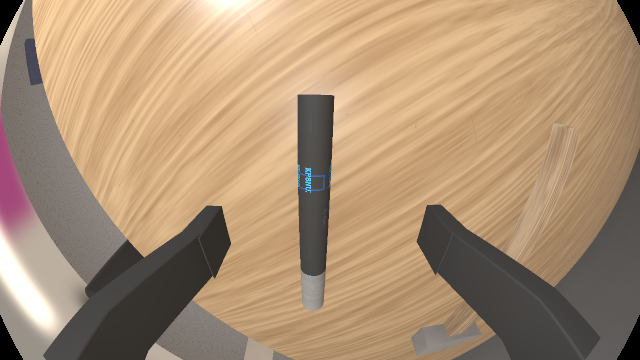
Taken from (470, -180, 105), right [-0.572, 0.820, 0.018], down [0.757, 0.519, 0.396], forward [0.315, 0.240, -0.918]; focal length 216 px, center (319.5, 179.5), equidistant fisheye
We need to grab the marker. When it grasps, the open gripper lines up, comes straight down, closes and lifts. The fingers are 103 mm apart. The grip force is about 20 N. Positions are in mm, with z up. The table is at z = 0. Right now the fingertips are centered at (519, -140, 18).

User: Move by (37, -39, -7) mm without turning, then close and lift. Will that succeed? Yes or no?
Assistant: No
